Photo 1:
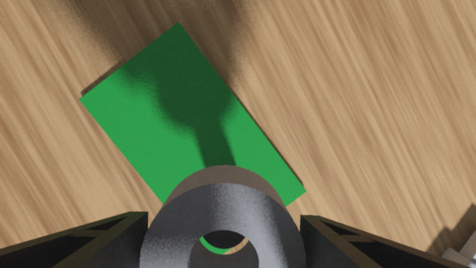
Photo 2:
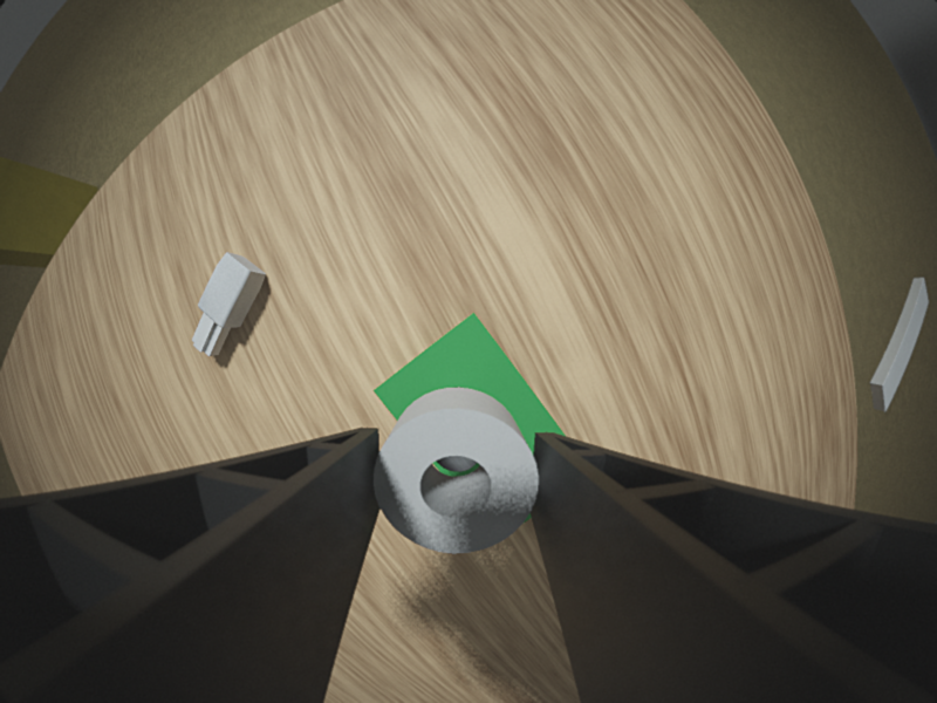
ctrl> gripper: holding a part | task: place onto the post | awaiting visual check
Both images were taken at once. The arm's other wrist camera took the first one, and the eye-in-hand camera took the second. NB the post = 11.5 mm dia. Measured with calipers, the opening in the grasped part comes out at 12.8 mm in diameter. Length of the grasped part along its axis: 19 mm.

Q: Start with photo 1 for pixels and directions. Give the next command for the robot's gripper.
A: It's lined up and straight, so push it straight on.
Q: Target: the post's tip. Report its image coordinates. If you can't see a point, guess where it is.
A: [224, 225]
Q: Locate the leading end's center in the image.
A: [224, 227]
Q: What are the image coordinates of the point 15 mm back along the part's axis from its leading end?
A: [223, 255]
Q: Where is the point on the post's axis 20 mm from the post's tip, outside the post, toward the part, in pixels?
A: [223, 264]
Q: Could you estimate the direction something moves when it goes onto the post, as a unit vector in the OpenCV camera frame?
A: [-0.03, -0.08, 1.00]
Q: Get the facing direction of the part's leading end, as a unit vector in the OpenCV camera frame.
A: [-0.03, -0.08, 1.00]
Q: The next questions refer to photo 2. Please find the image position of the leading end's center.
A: [456, 451]
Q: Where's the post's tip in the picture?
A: [456, 449]
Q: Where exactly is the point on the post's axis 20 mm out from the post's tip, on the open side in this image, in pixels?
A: [455, 488]
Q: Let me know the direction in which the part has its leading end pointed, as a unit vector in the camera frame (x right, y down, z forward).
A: [-0.03, -0.09, 1.00]
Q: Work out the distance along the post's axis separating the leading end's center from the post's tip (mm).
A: 1 mm
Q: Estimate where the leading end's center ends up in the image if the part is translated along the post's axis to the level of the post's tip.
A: [456, 449]
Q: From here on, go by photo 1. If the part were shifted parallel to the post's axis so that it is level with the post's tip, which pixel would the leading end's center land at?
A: [224, 225]
